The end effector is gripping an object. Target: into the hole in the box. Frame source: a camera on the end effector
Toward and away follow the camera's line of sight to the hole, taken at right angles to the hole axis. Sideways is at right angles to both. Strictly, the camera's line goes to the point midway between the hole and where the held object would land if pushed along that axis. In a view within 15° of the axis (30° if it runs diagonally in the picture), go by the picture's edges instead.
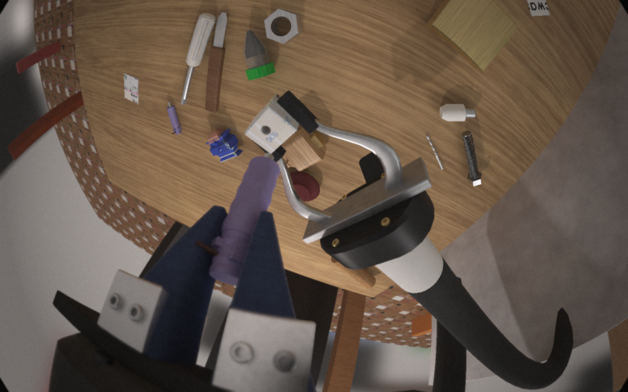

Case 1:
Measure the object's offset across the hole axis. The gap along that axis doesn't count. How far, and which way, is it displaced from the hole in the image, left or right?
6 mm right
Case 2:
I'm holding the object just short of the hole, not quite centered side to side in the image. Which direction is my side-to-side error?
Rightward.
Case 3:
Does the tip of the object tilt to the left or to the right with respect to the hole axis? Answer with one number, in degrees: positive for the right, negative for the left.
-0.3
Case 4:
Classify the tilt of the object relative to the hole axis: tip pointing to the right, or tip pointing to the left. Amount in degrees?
Left, 0.3°
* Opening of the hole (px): (265, 130)
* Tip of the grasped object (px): (269, 156)
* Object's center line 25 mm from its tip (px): (251, 202)
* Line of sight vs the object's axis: 42.1°
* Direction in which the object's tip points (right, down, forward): [0.11, -0.75, 0.66]
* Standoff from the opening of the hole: 0.017 m
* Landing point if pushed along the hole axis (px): (278, 134)
